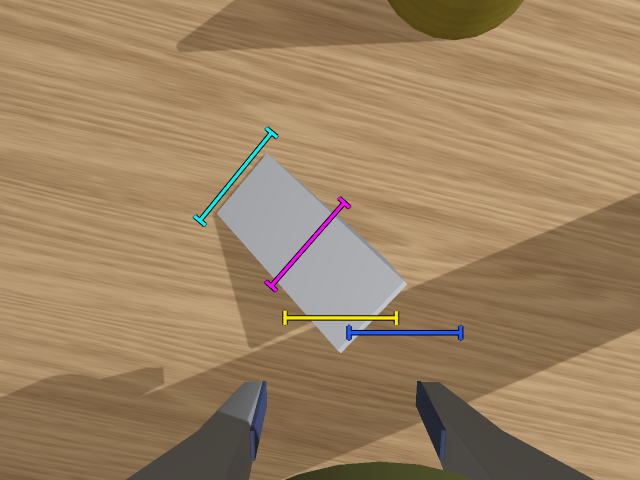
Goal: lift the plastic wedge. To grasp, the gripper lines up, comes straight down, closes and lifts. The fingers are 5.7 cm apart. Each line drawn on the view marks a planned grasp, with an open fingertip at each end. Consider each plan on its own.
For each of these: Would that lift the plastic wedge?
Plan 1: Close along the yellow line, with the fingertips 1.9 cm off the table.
No
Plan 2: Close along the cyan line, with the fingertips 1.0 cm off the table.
No
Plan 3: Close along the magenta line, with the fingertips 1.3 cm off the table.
Yes
